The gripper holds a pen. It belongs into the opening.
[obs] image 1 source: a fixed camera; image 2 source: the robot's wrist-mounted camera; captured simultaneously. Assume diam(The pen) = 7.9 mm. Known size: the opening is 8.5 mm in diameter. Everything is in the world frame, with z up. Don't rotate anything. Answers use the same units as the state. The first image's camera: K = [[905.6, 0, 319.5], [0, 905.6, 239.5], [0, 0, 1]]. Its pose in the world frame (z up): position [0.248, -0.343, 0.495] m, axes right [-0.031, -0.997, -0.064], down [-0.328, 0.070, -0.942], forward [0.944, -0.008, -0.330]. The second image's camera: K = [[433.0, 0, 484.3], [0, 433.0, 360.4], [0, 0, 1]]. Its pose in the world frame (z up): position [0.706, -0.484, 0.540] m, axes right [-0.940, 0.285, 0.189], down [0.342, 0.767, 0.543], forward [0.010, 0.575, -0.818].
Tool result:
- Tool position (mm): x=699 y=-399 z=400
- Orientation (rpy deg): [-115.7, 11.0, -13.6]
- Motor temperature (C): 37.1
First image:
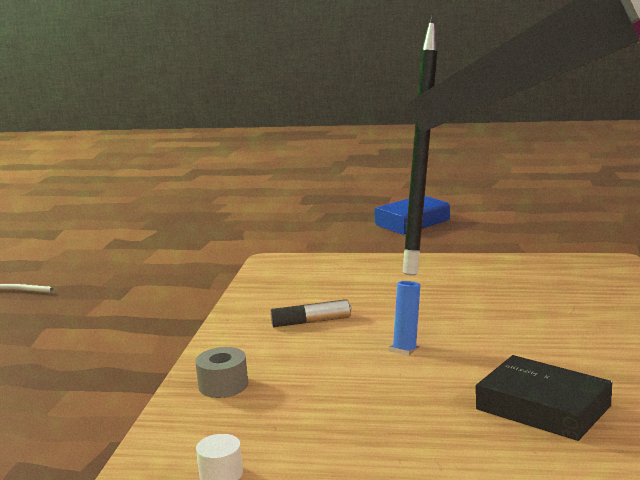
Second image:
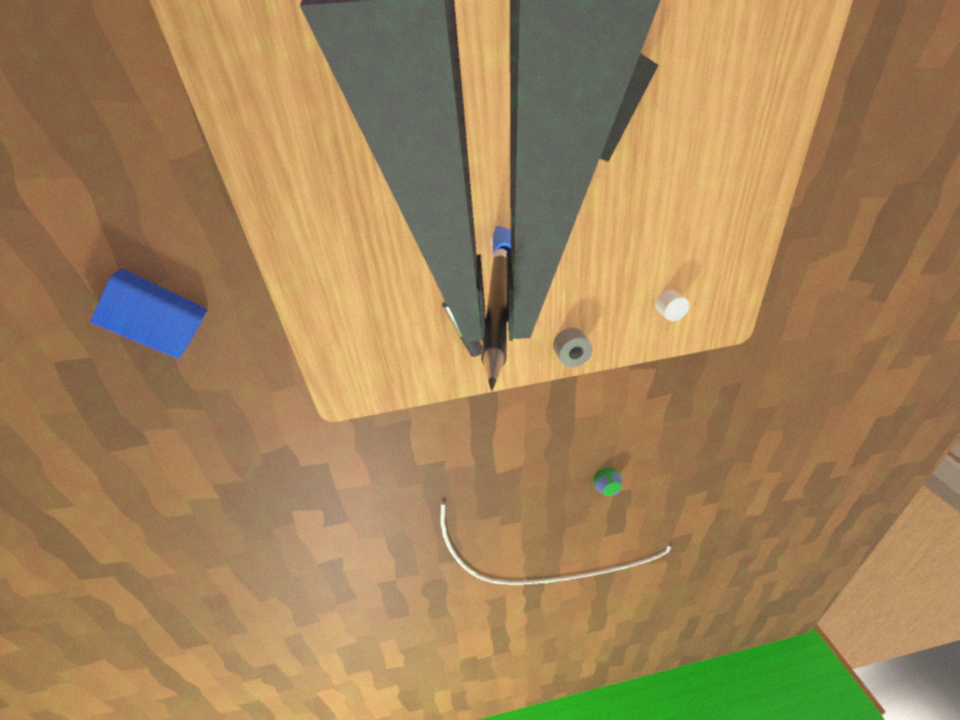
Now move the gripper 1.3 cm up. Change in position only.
x=0 y=0 z=13
